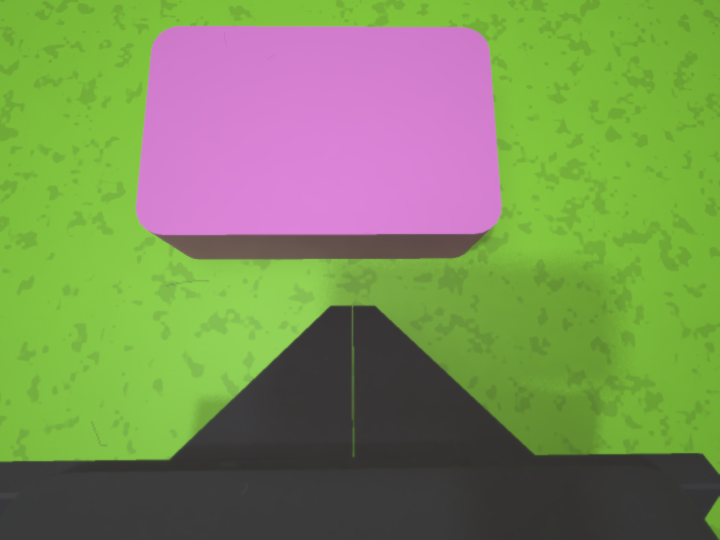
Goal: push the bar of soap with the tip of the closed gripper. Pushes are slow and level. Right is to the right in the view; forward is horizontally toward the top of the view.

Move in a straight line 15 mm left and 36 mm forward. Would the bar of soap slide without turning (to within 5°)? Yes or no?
No

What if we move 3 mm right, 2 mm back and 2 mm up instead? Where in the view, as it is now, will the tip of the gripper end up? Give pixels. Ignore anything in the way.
[366, 331]
